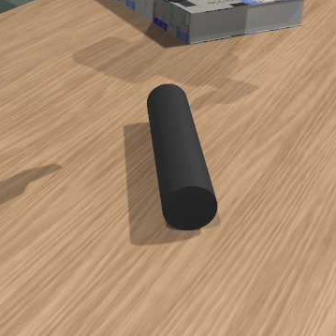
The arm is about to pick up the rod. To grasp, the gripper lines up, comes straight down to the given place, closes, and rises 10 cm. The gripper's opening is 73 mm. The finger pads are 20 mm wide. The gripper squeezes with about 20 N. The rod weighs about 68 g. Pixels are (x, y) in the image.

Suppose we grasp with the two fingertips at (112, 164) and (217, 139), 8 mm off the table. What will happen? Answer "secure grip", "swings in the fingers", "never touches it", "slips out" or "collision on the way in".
secure grip
